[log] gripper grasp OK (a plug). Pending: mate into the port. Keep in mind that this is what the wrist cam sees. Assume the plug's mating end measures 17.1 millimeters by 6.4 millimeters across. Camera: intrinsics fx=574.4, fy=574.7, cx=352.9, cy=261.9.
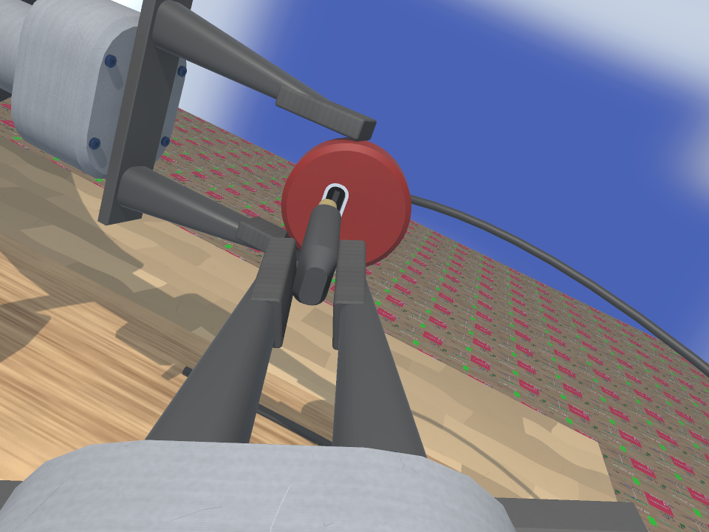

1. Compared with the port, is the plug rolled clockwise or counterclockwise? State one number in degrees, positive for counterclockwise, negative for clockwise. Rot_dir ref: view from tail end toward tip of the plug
+3

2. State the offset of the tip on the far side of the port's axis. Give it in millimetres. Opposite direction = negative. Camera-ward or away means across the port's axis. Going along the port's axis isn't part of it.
+2

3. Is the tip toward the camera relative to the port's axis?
No

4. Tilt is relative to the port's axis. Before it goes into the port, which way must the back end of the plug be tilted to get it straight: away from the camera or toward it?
The back end must be tilted 6° toward the camera.

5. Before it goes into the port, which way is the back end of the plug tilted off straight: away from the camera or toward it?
The back end is tilted 6° away from the camera.

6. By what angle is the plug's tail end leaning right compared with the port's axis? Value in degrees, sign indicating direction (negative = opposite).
+2

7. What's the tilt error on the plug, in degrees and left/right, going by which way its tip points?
2° left

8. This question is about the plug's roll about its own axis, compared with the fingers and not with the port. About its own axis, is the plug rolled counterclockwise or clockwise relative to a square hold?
Clockwise
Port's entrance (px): (331,208)
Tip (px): (323,221)
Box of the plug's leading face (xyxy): [310, 198, 336, 242]
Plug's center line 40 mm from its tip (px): (314,275)
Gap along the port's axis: 12 mm
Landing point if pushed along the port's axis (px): (325,211)
